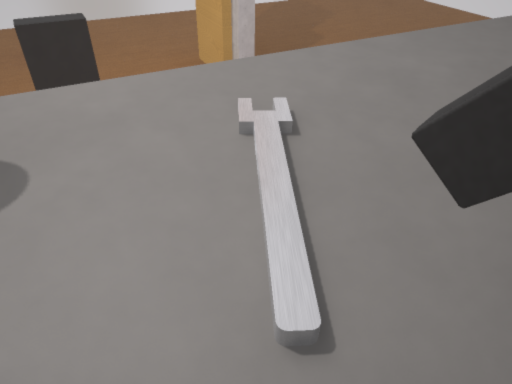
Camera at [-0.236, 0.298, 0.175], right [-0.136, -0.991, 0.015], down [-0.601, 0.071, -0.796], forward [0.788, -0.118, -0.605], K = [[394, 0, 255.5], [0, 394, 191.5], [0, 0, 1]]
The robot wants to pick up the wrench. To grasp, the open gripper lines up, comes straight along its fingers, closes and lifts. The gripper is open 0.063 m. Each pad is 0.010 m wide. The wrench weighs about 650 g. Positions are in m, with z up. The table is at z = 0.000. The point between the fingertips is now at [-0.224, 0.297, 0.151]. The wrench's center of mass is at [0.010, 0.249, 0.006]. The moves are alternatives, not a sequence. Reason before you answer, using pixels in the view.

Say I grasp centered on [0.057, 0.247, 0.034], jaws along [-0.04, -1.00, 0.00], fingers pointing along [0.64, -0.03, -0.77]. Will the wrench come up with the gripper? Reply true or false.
Open fingertips: [228, 110] and [304, 108]
Their height above the table: 0.034 m
Way in: clear.
Between the pads: nothing. They close 0.024 m short of it.
Answer: false

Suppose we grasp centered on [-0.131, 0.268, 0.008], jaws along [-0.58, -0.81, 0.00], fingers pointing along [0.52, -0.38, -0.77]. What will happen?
Open fingertips: [226, 307] and [347, 364]
Their height above the table: 0.008 m
Way in: clear.
The fingers overlap it by 0.004 m from their tips.
They meet a corner or a slope.
That's too steep for friction to hold.
Answer: It slips out as the fingers close.

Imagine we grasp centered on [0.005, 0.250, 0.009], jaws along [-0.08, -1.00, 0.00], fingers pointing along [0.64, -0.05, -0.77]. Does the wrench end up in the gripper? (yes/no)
Open fingertips: [230, 171] and [314, 169]
Their height above the table: 0.009 m
Way in: clear.
The fingers overlap it by 0.009 m from their tips.
Width at the pads: 0.021 m
Once gripped, the pads press on it head-on.
Weight: about 650 g
Center of mass: [272, 170]
The pads can hold that.
Answer: yes
